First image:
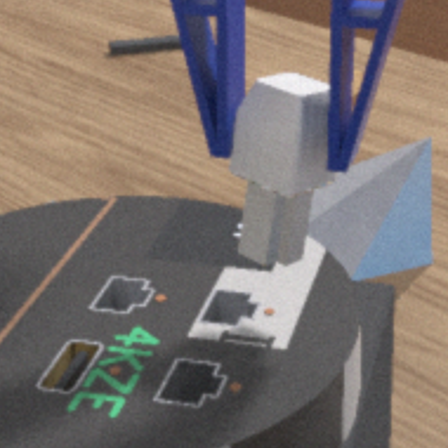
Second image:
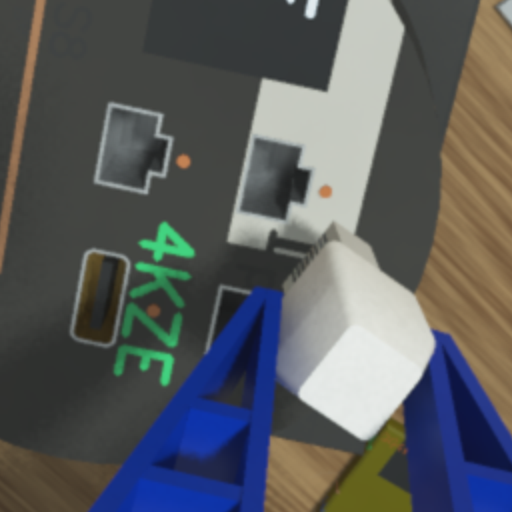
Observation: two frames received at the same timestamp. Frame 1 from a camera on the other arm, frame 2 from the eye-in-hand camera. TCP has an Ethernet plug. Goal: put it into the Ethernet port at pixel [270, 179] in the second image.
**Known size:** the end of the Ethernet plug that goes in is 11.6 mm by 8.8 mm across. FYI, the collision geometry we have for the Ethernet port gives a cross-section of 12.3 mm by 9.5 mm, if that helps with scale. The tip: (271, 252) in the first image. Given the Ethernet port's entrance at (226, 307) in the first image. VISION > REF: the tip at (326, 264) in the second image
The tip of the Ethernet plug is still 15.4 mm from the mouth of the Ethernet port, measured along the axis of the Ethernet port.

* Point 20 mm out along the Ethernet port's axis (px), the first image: (223, 215)
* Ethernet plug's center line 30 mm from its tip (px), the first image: (293, 99)
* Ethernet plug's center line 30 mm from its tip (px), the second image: (357, 370)
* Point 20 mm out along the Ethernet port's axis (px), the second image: (258, 238)
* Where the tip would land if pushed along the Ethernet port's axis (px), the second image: (329, 217)
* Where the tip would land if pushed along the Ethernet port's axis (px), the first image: (272, 324)
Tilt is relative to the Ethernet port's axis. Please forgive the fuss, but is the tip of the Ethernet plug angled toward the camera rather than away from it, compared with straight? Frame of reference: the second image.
No
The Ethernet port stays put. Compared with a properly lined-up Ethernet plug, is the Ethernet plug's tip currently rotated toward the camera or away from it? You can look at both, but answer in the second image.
The tip is rotated 5.1° away from the camera.
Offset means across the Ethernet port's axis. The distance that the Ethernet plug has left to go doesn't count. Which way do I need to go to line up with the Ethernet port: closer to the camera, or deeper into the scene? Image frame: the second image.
Closer to the camera.
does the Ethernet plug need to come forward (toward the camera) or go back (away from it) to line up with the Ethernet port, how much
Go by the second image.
forward, 5.0 mm
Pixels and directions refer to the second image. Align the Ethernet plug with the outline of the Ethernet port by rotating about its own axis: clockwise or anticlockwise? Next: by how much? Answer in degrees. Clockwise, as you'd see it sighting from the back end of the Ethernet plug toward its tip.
Anticlockwise, 25.9°
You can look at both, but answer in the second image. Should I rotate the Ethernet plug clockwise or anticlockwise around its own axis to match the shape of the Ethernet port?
Anticlockwise
